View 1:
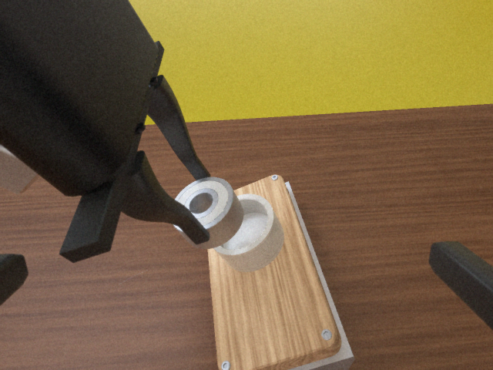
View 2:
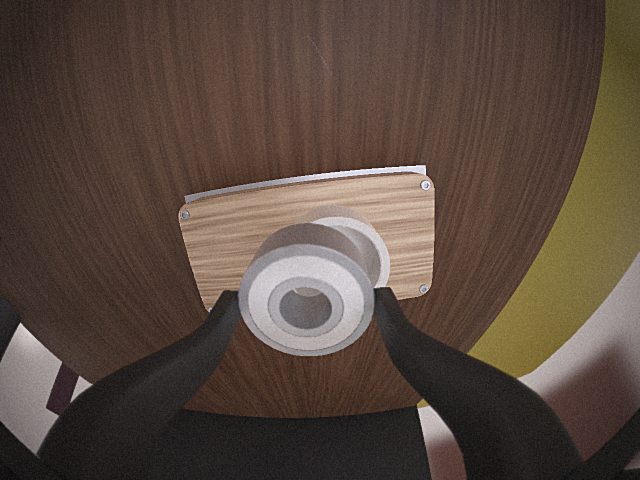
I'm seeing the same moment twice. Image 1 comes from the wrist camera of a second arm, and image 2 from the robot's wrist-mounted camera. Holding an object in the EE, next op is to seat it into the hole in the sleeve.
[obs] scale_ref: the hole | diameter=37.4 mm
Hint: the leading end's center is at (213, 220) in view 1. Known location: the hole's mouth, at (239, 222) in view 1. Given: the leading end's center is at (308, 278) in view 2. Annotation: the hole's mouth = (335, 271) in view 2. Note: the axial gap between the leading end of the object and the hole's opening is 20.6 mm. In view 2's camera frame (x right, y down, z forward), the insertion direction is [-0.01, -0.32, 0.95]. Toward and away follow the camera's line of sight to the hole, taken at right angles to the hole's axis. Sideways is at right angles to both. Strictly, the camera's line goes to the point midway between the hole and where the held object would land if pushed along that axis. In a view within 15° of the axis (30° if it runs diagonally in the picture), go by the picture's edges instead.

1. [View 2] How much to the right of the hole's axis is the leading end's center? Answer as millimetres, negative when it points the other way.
-10
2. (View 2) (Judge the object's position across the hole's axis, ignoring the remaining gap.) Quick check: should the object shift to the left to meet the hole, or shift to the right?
It should shift to the right.
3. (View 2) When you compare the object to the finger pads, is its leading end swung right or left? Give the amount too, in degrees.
right, 2°
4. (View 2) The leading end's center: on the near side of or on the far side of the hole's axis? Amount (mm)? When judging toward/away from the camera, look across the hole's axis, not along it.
near side, 8 mm
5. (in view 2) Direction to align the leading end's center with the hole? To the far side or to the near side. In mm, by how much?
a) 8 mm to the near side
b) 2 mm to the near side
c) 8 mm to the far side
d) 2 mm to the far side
c
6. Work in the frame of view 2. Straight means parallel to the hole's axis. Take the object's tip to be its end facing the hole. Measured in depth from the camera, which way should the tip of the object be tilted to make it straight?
Away from the camera
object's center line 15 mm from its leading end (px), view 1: (202, 204)
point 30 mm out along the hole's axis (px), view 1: (218, 193)
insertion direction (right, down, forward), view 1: [0.37, 0.63, 0.69]
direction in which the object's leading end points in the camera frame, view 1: [0.33, 0.63, 0.71]
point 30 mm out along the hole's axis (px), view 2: (341, 314)
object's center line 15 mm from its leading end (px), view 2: (305, 305)
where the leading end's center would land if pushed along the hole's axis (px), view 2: (310, 254)
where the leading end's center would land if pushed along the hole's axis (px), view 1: (228, 238)
